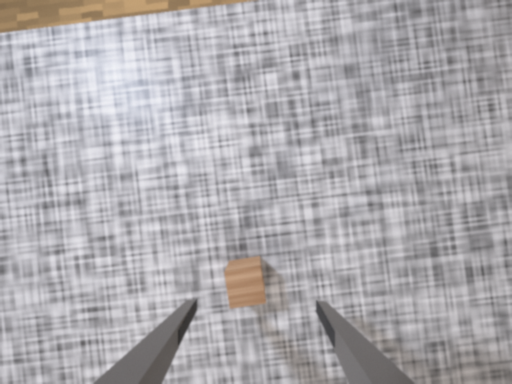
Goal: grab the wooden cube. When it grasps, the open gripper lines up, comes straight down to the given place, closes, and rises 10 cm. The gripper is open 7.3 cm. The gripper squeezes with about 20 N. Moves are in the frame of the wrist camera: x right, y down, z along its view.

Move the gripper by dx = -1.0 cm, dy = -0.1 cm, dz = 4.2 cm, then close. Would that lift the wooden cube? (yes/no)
yes

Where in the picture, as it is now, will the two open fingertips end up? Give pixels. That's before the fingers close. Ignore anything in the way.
[199, 276] and [288, 277]

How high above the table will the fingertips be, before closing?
1.2 cm

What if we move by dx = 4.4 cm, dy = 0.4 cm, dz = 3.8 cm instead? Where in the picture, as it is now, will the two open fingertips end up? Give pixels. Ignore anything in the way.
[265, 283] and [357, 284]

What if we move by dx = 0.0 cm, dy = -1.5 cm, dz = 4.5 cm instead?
[212, 257] and [300, 258]

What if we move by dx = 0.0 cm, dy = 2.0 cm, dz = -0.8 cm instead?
[193, 345] and [319, 346]

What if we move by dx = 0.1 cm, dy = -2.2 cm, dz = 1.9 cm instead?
[206, 259] and [309, 260]

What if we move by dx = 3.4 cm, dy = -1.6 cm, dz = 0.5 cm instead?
[252, 275] and [366, 276]

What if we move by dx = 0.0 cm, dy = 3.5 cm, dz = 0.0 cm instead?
[197, 361] and [315, 363]

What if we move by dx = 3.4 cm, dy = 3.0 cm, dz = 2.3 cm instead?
[253, 329] and [354, 330]
